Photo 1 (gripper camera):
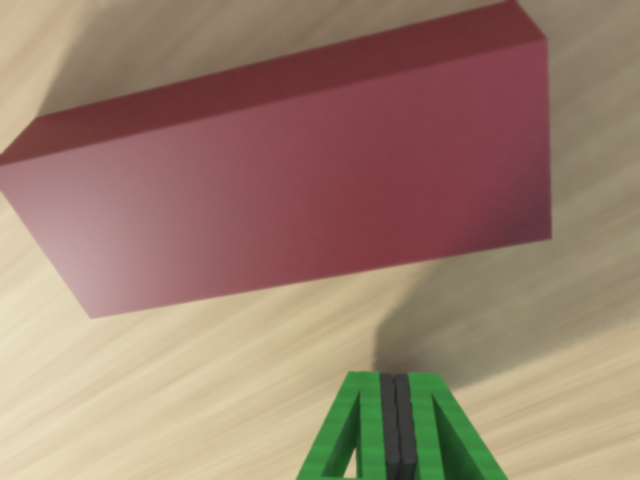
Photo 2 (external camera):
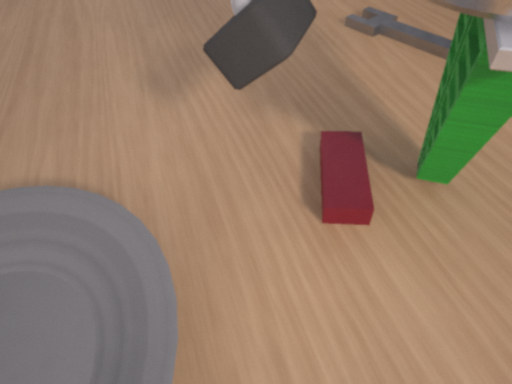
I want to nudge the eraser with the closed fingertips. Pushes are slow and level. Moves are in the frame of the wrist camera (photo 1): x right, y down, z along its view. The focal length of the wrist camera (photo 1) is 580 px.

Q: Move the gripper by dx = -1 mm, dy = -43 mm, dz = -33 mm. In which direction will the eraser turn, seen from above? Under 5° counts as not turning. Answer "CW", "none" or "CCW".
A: CCW
